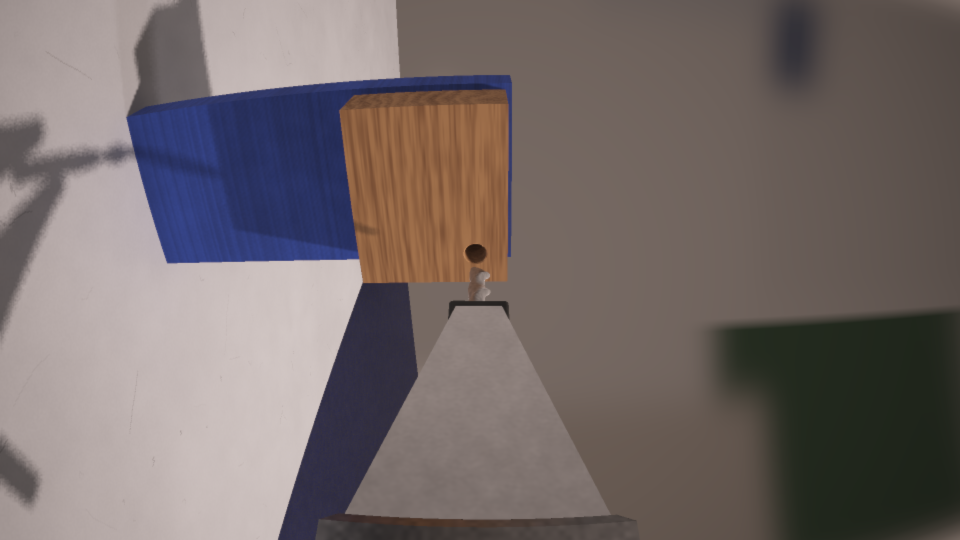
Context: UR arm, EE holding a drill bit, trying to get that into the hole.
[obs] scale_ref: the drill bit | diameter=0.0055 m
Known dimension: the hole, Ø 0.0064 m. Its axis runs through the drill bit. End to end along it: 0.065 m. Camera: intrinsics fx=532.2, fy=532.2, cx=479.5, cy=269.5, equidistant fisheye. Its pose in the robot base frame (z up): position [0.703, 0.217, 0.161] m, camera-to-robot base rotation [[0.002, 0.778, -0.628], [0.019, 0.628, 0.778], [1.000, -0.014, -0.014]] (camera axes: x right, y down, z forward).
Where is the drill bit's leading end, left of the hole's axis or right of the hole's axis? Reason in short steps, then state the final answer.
Leading end at (479, 273), hole at (475, 253)
Gap along the axis ≈ 11.2 mm
Pushed straight in, it lands at (480, 252)
Its miss has a component of 4.5 px right
Scale that way ≈ 3.46 px/mm
Offset = 4.5 / 3.46 = 1.3 mm
=> Right
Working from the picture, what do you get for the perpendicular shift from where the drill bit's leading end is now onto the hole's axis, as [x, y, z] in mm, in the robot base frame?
[0.1, 0.4, -1.3]
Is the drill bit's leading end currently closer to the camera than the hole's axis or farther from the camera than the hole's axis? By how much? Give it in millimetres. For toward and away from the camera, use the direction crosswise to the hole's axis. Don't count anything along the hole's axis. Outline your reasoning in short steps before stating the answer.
Leading end at (479, 273), hole at (475, 253)
Gap along the axis ≈ 11.2 mm
Pushed straight in, it lands at (480, 252)
Its miss has a component of 1.4 px closer to the camera
Scale that way ≈ 3.0 px/mm
Offset = 1.4 / 3.0 = 0.5 mm
=> Closer, 0.5 mm
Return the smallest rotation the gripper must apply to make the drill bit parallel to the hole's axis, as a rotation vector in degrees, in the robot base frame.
[0, 0, 16]
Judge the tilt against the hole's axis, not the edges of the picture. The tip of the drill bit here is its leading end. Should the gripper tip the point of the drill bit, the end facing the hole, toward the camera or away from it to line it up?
Toward the camera
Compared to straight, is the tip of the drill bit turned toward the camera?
No
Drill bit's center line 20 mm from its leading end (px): (479, 297)
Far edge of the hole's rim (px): (475, 263)
